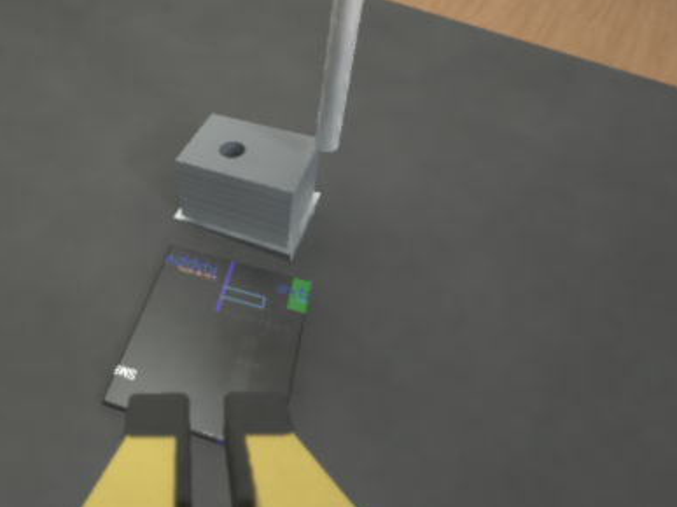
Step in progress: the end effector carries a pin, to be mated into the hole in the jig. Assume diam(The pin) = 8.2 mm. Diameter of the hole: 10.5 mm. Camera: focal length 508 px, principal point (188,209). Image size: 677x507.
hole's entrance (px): (232,149)
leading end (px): (326,144)
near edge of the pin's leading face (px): (326,152)
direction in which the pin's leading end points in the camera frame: [0.07, 0.70, 0.71]
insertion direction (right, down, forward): [0.07, 0.70, 0.71]
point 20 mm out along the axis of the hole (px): (231,106)
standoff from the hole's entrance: 8.0 mm
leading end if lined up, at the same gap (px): (231,133)
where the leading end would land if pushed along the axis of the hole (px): (323,162)
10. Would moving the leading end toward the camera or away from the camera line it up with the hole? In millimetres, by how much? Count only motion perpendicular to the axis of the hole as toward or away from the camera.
4.9 mm away
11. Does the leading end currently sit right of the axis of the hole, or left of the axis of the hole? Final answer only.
right
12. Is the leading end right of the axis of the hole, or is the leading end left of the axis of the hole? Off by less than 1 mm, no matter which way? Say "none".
right
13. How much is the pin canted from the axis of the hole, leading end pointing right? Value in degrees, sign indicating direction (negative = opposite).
0
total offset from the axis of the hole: 34.9 mm
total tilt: 0°
